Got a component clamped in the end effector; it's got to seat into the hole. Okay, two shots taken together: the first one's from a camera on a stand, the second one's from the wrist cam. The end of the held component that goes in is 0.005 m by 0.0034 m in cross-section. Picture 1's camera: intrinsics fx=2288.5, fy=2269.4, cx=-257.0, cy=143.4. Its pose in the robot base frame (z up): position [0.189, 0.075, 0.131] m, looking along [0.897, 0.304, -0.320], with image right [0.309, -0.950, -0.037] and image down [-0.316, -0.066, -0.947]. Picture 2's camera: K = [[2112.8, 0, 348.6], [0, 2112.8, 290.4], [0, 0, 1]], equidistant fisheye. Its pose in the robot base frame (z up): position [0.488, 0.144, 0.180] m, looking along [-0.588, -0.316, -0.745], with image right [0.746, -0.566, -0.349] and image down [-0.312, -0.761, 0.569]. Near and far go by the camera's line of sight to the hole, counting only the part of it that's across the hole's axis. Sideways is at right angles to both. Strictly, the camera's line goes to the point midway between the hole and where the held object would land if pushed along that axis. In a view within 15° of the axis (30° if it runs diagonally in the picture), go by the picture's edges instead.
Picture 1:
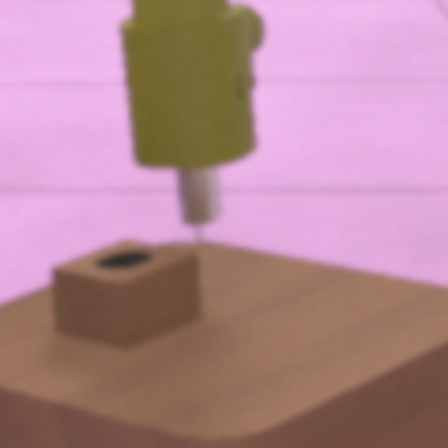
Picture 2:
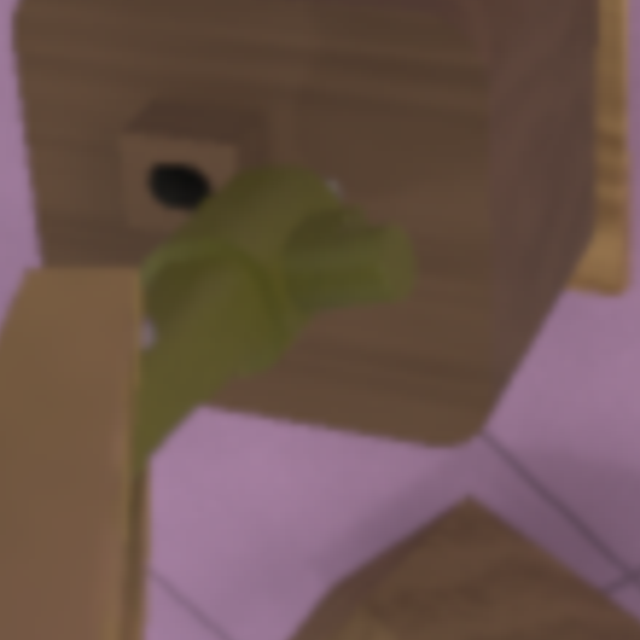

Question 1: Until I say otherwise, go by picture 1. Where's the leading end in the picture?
(202, 219)
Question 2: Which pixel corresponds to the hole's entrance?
(124, 260)
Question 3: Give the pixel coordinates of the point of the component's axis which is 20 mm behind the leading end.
(180, 10)
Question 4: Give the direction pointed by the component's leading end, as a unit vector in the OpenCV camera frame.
[0.14, 0.97, 0.21]
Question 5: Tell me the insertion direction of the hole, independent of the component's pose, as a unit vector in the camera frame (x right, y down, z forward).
[0.11, 0.97, 0.24]
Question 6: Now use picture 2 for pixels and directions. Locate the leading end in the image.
(316, 198)
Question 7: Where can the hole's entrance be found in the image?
(179, 187)
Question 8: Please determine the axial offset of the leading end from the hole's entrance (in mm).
0.6 mm
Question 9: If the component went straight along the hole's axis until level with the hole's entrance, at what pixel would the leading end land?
(318, 195)
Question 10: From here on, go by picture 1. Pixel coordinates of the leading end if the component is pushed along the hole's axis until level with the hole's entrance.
(202, 224)
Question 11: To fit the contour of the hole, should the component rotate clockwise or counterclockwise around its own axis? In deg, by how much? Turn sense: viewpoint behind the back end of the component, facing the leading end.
Hard to tell from this view: somewhere between 36 deg clockwise and 9 deg clockwise. A closer look or another angle would help.
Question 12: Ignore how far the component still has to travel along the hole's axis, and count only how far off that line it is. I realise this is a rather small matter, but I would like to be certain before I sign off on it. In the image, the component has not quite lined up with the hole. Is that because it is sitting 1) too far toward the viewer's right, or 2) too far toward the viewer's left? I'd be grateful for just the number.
1
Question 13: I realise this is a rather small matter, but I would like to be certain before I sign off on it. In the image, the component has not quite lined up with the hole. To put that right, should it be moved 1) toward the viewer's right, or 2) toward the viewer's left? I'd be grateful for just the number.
2
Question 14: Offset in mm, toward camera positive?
-9.7 mm
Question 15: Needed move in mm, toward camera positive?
9.7 mm
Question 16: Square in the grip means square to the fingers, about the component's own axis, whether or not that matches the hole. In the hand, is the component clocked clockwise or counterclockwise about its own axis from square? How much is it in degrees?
Can't tell exactly from this view: probably between 13 deg counterclockwise and 41 deg counterclockwise. I'd look again from closer, or from another side.
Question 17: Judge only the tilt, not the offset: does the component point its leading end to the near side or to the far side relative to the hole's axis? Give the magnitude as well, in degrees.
Near side, 1 deg
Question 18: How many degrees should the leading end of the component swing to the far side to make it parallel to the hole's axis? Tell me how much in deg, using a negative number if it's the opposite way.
1
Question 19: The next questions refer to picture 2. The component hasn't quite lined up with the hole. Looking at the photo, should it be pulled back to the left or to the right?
It should be pulled back to the left.
